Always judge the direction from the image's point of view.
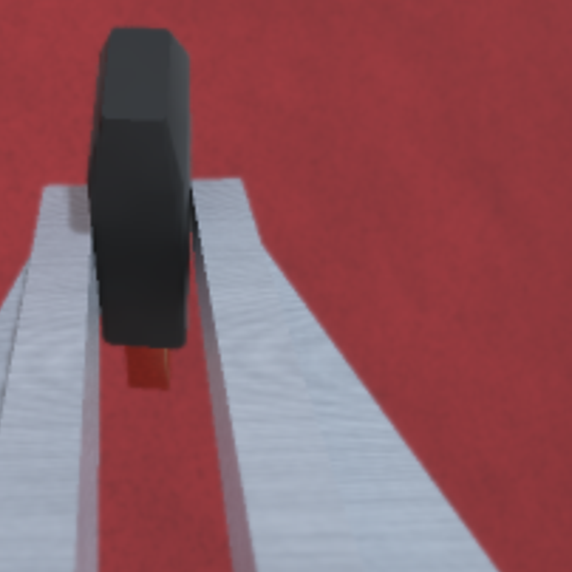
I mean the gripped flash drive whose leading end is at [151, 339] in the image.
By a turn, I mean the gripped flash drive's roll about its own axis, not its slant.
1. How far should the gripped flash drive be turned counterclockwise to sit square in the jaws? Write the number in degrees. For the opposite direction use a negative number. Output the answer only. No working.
+6
